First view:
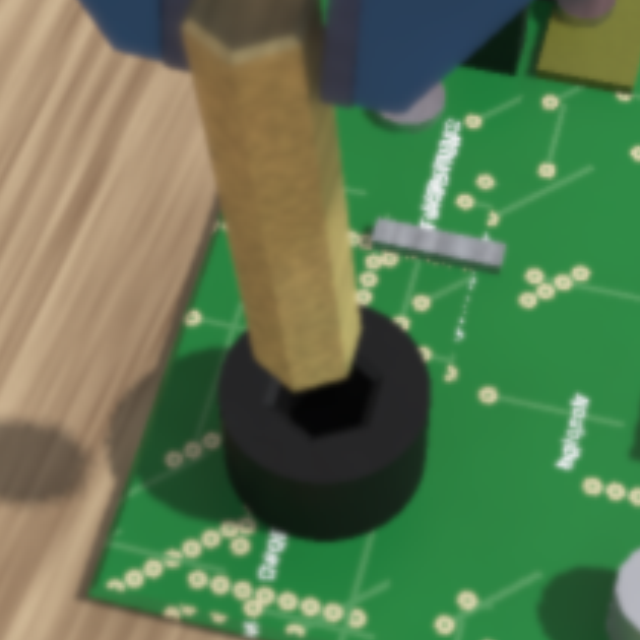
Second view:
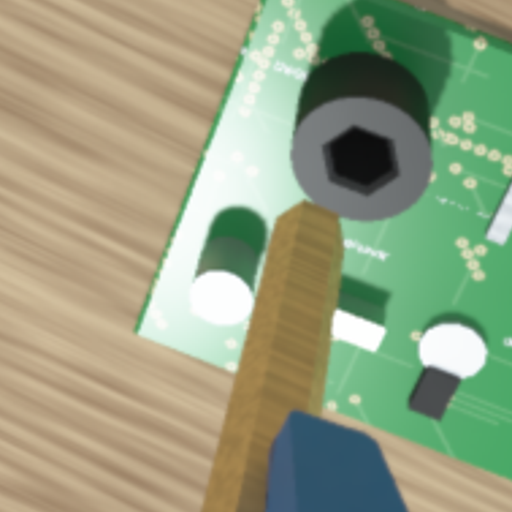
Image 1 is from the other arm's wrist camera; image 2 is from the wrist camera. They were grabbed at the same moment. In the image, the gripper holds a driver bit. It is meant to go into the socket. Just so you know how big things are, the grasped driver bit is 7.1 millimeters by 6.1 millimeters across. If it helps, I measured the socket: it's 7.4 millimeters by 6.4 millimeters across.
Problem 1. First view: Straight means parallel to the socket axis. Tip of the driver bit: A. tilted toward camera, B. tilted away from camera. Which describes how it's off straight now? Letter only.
B
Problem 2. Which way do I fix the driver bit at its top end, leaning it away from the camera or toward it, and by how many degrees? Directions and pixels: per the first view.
Away from the camera, 3°
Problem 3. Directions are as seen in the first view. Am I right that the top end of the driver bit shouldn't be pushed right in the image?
No
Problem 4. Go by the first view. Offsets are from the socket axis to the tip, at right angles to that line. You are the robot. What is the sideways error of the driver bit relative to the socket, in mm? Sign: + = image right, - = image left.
-1.0 mm
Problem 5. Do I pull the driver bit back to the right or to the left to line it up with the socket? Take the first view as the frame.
right
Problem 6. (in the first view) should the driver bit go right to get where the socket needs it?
yes
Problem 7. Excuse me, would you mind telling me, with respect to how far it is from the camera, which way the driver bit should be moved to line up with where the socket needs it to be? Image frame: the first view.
Farther from the camera
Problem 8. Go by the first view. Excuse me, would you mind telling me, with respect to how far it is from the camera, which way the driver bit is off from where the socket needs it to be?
Too near the camera
